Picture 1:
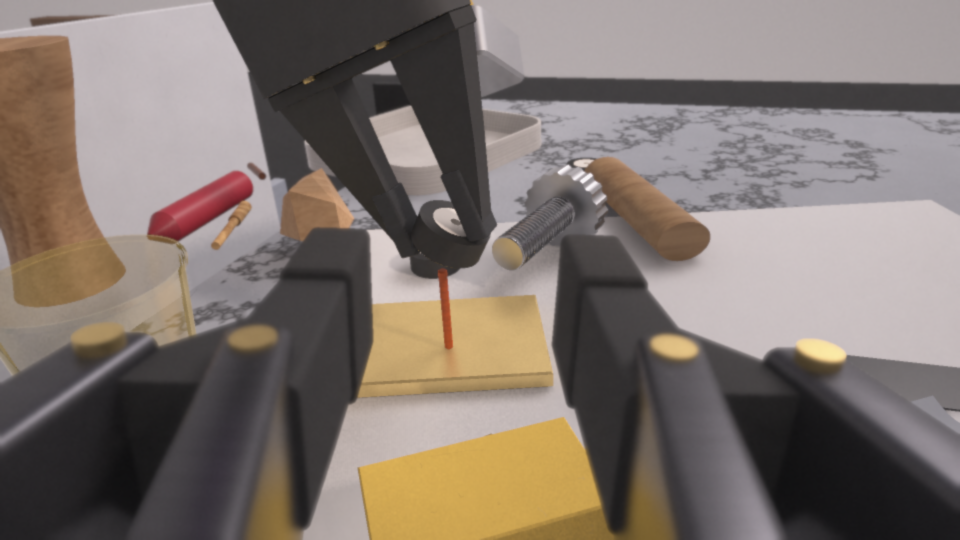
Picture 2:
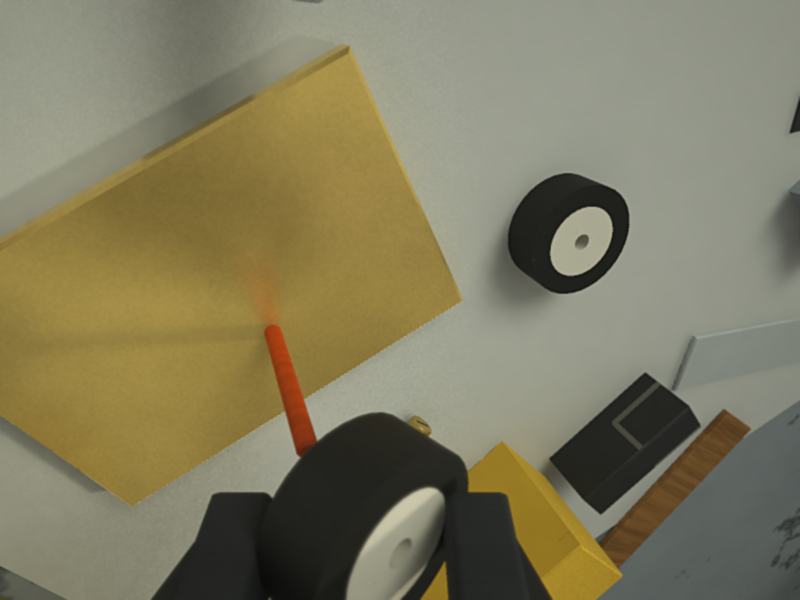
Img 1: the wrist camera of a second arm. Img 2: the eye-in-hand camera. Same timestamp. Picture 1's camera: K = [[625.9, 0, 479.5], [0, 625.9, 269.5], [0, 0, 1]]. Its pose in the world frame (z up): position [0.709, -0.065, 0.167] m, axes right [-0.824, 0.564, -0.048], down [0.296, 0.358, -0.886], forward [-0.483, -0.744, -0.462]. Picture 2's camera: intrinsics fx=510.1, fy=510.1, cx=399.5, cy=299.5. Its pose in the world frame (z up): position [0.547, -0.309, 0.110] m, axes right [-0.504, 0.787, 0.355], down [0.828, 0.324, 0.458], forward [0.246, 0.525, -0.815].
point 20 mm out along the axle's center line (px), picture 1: (438, 226)
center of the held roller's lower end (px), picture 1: (445, 246)
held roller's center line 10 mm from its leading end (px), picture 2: (388, 543)
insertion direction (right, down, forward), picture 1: [0.05, 0.89, 0.46]
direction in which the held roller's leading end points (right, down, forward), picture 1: [-0.37, 0.76, 0.54]
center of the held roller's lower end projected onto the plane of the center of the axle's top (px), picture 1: (447, 271)
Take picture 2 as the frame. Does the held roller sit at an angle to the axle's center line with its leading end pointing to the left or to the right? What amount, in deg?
left, 25 deg
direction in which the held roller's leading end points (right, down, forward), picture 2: [-0.72, -0.30, 0.62]
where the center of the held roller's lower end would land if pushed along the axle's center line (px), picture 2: (323, 448)
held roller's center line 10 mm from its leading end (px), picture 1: (453, 226)
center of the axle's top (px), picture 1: (442, 270)
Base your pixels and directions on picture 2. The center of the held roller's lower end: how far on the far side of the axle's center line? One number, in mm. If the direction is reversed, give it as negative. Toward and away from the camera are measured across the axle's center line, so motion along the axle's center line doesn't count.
1
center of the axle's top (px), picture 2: (308, 451)
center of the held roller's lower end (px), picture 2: (341, 502)
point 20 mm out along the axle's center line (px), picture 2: (339, 556)
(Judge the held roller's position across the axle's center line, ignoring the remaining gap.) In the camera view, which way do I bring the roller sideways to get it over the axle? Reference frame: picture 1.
To the left
